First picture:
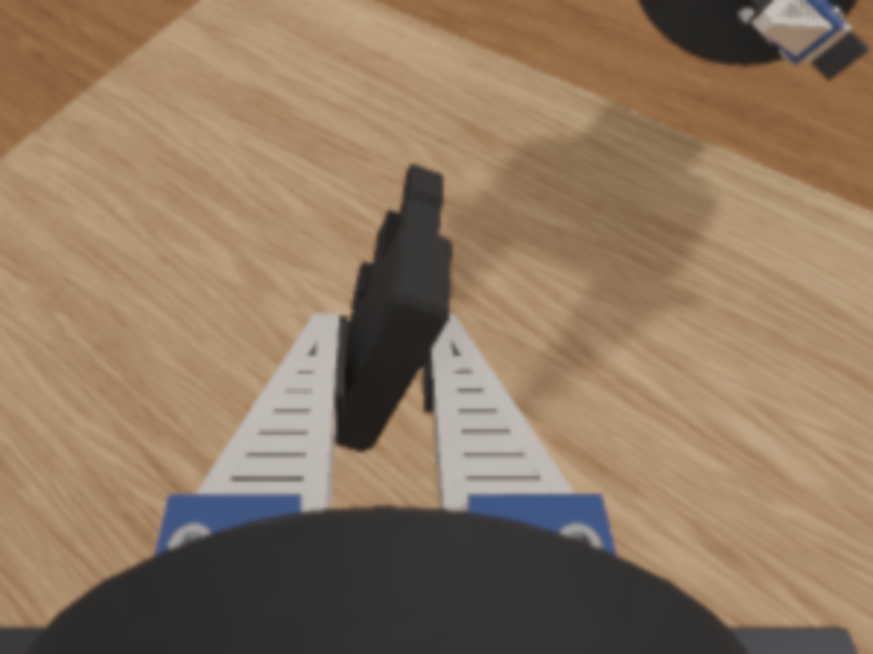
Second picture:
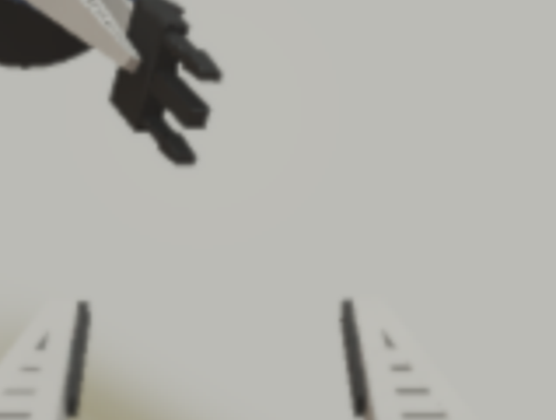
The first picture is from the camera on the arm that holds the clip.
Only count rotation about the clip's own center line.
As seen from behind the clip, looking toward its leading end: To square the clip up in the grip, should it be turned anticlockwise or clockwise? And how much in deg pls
anticlockwise, 21°

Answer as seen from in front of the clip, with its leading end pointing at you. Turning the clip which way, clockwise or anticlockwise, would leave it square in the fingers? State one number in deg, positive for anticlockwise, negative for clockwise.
-21

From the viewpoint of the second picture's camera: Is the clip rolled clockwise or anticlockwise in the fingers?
anticlockwise

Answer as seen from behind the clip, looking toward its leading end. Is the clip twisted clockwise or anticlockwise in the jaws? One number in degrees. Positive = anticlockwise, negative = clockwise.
-21
